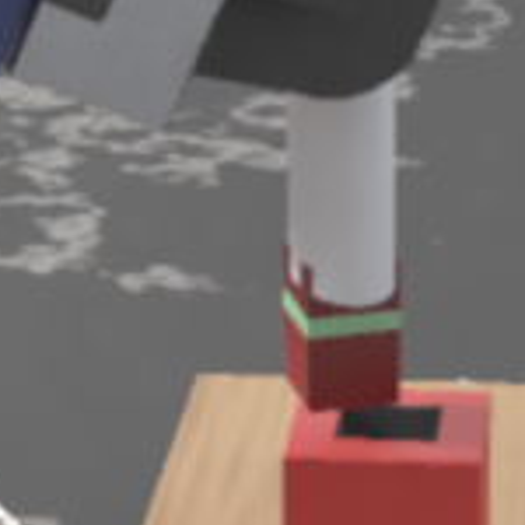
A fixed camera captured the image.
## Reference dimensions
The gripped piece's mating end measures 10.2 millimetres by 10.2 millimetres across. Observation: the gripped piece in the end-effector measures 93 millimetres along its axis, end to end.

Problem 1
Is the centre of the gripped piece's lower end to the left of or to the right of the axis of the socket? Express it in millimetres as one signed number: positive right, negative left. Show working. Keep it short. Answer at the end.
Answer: Tip at [342, 392], socket at [388, 421]
Gap along the axis ≈ 3.5 mm
Pushed straight in, it lands at [342, 422]
Its miss has a component of 46.7 px left
Scale that way ≈ 9.24 px/mm
Offset = 46.7 / 9.24 = 5.1 mm
Answer: -5.1
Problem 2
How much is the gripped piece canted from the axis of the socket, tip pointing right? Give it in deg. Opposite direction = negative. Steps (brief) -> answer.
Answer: Tip at [342, 392]
30 mm back along its center line: [340, 128]
If it were straight, that would be at [342, 125]
The difference has a component of 2.2 px left
At about 9.54 px/mm, that's 2.2 / 9.54 = 0.2 mm
Its back end leans asin(0.2 / 30) = 0° that way
Answer: 0
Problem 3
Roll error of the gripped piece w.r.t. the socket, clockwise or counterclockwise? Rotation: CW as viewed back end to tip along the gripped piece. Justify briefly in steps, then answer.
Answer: Across its tip, its midline runs from [298, 396] to [385, 387]
Matched to the socket, that would run from [297, 390] to [386, 393]
So it's rolled about 20° counterclockwise
Answer: counterclockwise
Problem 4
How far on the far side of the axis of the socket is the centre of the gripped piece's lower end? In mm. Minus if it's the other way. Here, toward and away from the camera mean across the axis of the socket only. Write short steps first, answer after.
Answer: Tip at [342, 392], socket at [388, 421]
Gap along the axis ≈ 3.5 mm
Pushed straight in, it lands at [342, 422]
Its miss has a component of 1.0 px to the near side
Scale that way ≈ 3.33 px/mm
Offset = 1.0 / 3.33 = 0.3 mm
Answer: -0.3
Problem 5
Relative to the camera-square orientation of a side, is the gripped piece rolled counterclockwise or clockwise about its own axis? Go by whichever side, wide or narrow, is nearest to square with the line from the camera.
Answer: counterclockwise
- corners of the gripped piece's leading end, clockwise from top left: [287, 380], [373, 370], [397, 404], [310, 413]
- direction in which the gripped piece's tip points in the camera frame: [0.02, 0.92, 0.39]
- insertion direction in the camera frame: [0.01, 0.94, 0.35]
